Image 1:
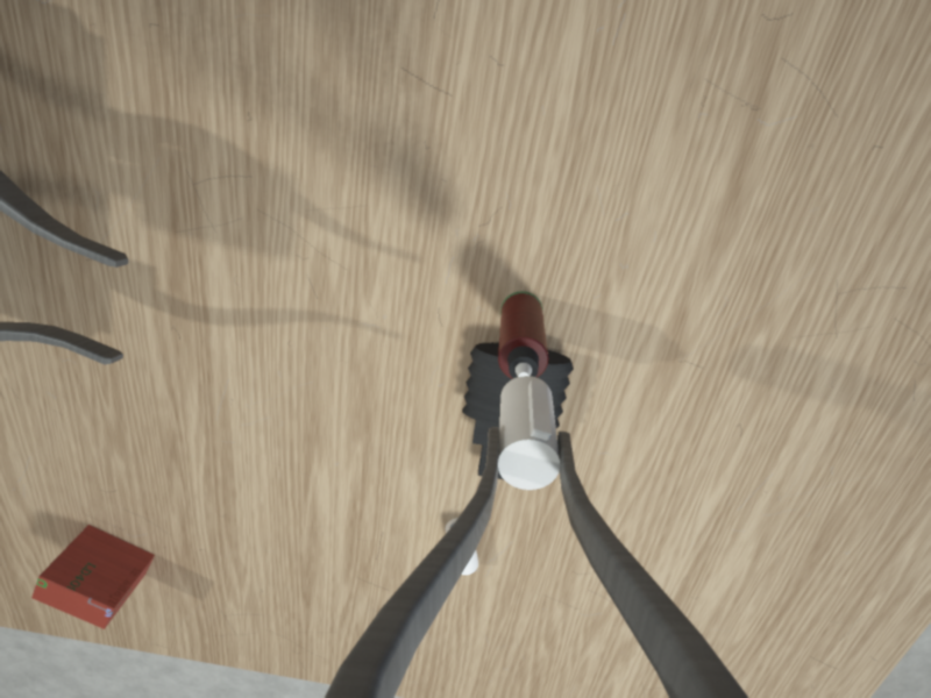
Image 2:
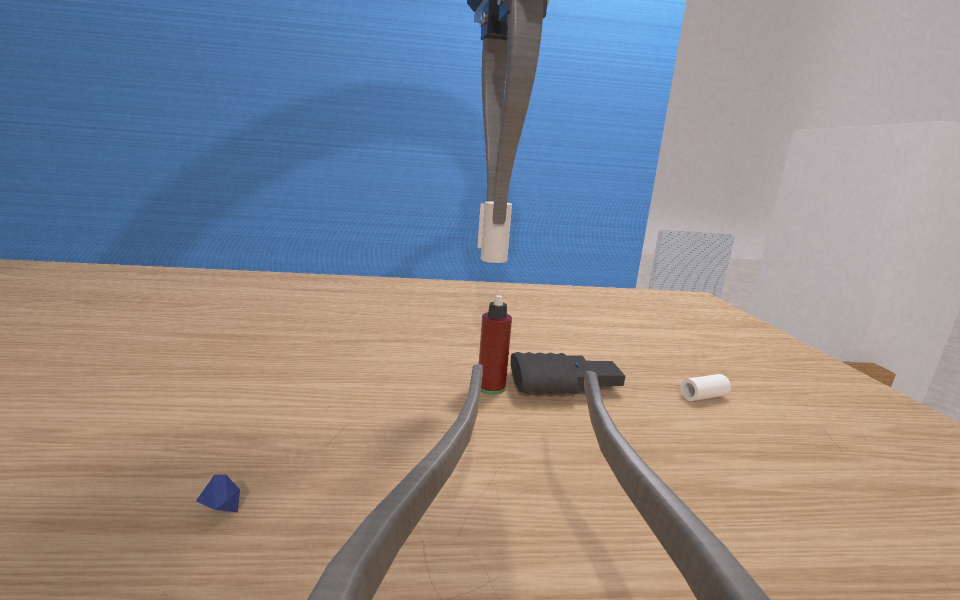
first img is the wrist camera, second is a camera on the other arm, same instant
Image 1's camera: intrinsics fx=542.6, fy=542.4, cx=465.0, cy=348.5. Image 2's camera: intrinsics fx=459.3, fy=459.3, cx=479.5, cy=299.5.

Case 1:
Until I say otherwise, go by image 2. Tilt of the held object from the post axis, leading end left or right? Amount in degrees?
0°
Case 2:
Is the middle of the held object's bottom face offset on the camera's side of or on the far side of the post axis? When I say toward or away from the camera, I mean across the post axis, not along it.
camera's side
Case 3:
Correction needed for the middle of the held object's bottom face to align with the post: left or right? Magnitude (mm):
right, 5.0 mm
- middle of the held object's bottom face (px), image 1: [526, 397]
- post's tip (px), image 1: [523, 376]
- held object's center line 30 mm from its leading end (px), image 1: [528, 454]
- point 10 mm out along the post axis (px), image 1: [524, 390]
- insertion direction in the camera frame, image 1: [0.08, -0.44, 0.90]
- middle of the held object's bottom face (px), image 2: [493, 260]
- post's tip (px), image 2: [498, 296]
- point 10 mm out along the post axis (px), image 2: [500, 280]
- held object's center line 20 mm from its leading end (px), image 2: [496, 227]
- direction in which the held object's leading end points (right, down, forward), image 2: [-0.07, 0.95, 0.30]
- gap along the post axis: 23.0 mm
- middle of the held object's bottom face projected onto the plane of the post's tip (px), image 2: [491, 296]
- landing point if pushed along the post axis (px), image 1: [525, 364]
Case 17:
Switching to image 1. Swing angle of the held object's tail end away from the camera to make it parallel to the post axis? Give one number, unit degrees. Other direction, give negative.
0
